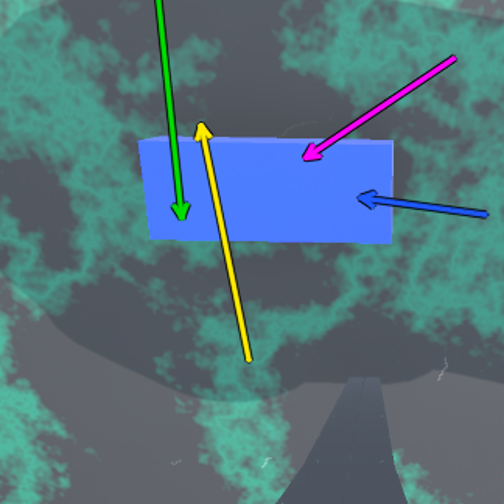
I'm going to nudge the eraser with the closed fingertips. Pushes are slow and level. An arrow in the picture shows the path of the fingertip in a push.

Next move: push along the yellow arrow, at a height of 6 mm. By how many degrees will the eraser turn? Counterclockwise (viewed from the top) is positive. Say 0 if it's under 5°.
-47
